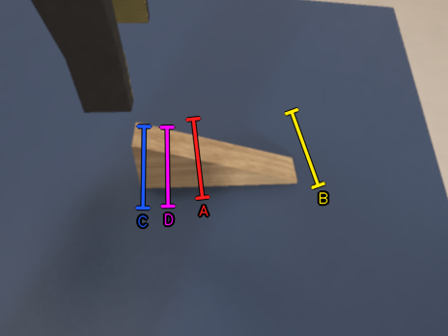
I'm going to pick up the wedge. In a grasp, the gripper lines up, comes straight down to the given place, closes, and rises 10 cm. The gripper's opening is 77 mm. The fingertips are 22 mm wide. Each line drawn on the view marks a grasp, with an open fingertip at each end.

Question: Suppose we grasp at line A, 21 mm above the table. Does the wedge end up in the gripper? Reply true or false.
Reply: true
